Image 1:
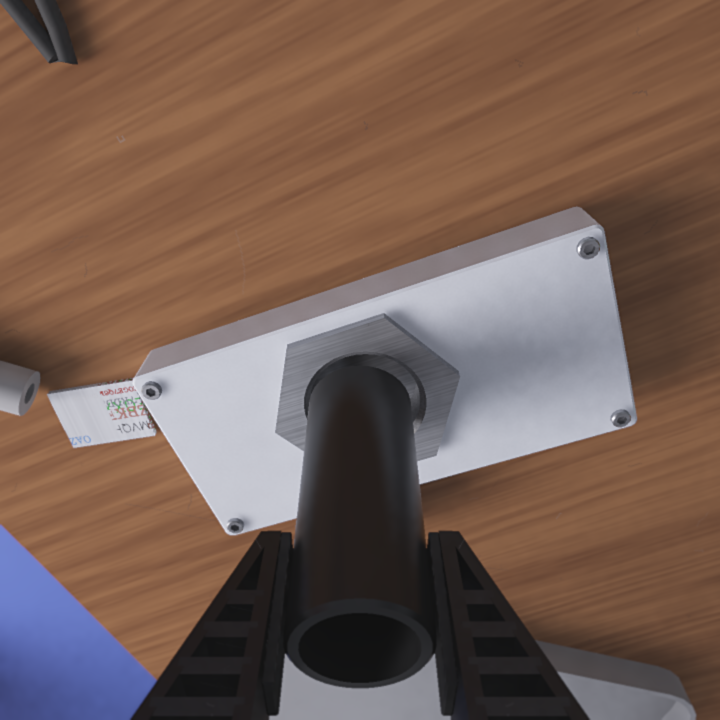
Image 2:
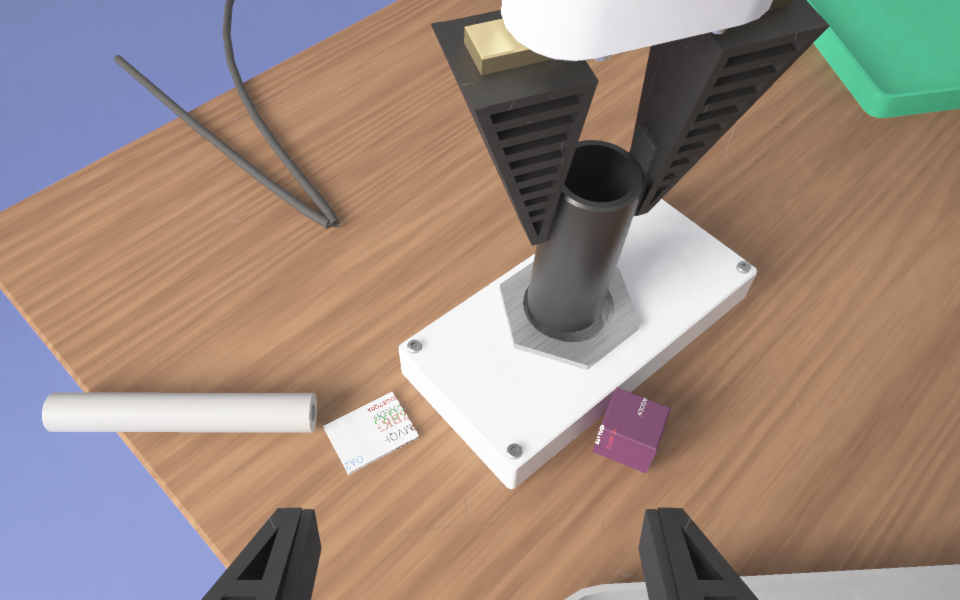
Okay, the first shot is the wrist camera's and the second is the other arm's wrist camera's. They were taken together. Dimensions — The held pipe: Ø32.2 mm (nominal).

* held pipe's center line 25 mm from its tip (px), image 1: (360, 462)
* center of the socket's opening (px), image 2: (568, 304)
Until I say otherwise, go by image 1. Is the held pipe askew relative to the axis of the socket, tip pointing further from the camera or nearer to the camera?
nearer
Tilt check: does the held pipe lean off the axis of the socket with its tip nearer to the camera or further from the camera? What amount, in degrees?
5° nearer
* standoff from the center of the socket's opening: 3 mm
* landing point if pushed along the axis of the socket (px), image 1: (360, 403)
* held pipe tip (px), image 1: (360, 407)
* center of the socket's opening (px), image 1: (365, 405)
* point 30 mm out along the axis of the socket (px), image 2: (576, 259)
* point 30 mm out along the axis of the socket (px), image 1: (365, 465)
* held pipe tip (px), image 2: (564, 299)
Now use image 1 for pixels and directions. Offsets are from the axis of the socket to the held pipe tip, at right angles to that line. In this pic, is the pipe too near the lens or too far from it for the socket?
Too near
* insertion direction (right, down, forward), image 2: [-0.01, 0.60, 0.80]
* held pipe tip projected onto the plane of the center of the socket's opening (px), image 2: (564, 303)
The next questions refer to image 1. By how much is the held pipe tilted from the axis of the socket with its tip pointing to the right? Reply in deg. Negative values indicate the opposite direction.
0
